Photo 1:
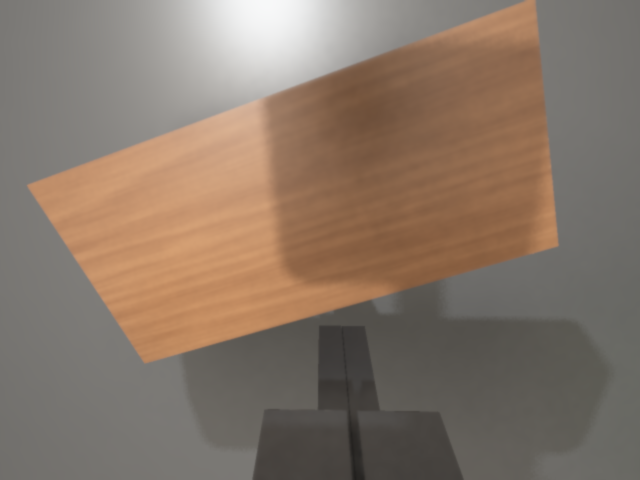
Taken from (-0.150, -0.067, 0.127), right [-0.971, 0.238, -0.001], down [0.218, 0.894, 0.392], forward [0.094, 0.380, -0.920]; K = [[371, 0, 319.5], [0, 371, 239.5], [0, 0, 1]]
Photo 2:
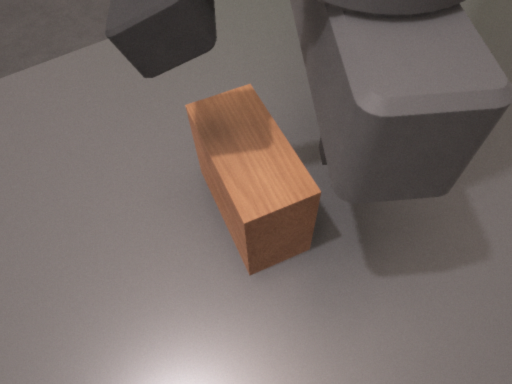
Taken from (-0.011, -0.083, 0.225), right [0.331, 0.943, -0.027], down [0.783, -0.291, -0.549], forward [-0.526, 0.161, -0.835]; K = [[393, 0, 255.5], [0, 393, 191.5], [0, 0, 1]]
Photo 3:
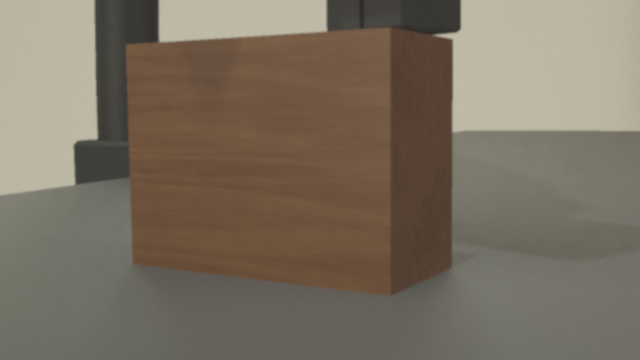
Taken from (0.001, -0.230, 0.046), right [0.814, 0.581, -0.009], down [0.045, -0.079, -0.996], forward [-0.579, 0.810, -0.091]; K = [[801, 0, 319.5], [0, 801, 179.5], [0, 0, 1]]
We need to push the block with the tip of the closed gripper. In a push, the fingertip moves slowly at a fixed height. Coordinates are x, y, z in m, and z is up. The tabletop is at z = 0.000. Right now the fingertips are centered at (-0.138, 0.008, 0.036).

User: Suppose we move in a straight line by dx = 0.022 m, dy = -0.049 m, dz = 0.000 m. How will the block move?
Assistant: It slides, and turns clockwise by about 35° (seen from above).
